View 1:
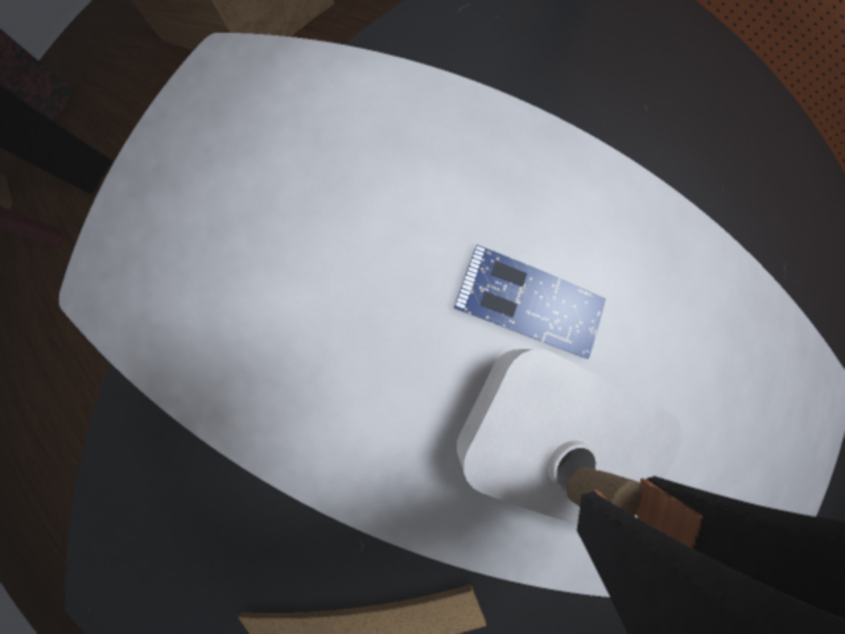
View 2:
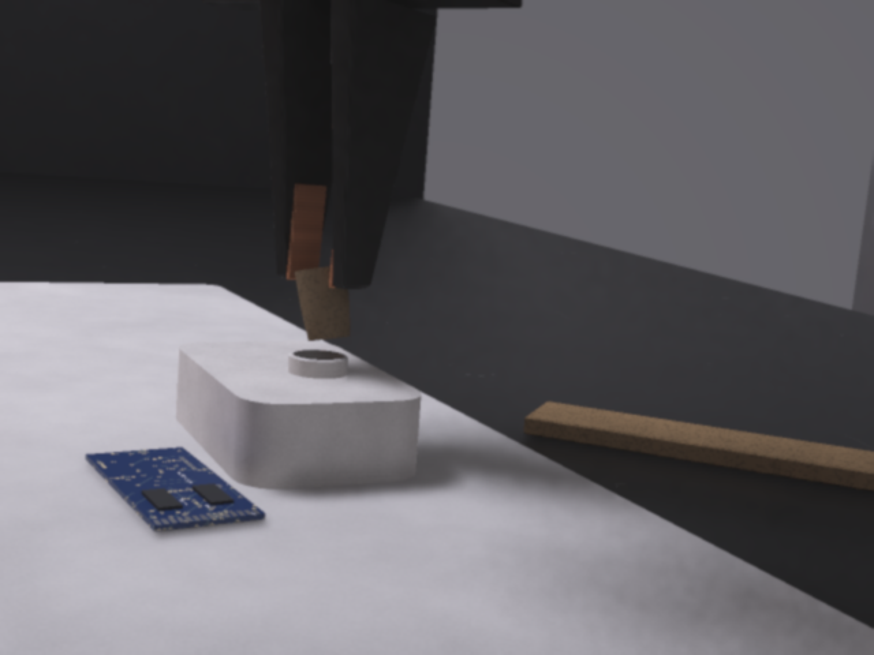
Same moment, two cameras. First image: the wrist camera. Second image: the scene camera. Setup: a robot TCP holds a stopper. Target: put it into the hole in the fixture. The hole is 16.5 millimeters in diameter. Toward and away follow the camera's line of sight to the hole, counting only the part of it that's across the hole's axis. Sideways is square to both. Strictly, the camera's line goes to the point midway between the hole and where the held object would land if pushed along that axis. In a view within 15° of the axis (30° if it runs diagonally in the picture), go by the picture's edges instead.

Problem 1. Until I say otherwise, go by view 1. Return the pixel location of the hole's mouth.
[576, 468]
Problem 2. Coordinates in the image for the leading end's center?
[581, 484]
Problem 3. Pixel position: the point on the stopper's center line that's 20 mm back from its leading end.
[619, 502]
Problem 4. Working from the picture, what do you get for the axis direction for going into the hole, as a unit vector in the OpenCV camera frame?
[-0.01, 0.08, 1.00]
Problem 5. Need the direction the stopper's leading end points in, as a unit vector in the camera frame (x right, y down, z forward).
[-0.26, 0.09, 0.96]
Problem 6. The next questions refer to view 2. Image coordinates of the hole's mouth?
[318, 354]
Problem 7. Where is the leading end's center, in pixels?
[329, 338]
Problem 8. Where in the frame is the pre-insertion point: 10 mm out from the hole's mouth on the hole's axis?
[320, 324]
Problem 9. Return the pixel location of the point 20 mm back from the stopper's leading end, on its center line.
[321, 277]
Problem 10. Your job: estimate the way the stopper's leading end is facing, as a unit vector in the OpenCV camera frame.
[0.12, 0.99, 0.01]
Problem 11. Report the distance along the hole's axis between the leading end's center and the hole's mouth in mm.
4.8 mm
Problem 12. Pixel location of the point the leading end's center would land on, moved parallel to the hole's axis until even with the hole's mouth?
[328, 353]
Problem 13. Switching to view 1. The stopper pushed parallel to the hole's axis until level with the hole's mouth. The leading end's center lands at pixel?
[575, 480]
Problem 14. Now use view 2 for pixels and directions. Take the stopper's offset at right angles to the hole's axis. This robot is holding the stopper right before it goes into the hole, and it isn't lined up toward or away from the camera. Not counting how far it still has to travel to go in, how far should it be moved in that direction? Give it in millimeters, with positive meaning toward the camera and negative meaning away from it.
+3.5 mm
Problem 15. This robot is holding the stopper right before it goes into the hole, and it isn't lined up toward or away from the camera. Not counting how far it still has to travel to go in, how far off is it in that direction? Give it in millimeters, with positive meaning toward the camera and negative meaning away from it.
-3.5 mm
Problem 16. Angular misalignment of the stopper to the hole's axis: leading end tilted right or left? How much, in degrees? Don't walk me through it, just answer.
right, 10.7 degrees
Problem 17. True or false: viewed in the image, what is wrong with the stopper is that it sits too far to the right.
True
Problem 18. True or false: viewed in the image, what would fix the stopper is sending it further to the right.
False
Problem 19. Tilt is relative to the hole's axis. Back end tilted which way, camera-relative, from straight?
Away from the camera.
